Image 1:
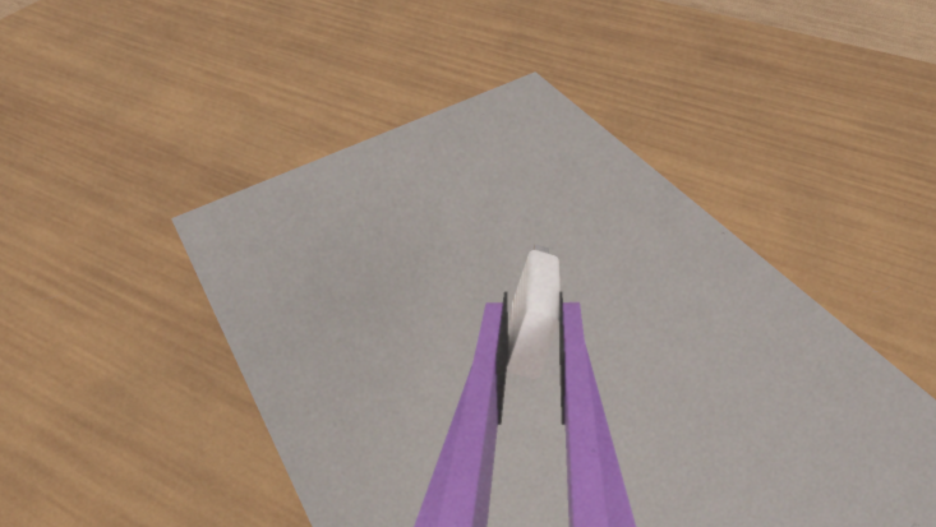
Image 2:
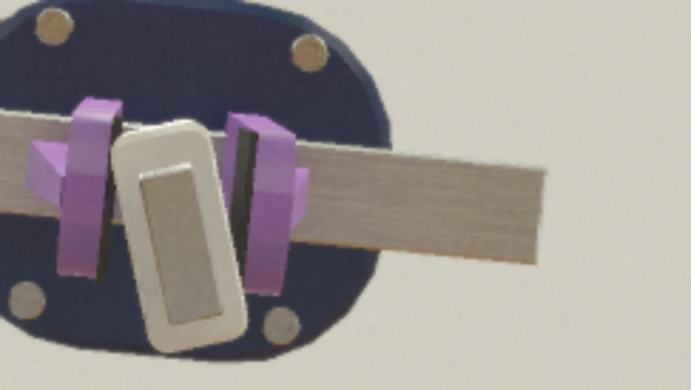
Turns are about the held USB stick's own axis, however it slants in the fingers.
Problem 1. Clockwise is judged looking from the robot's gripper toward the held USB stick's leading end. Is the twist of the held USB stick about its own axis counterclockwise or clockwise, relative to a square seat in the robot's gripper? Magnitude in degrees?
clockwise, 18°
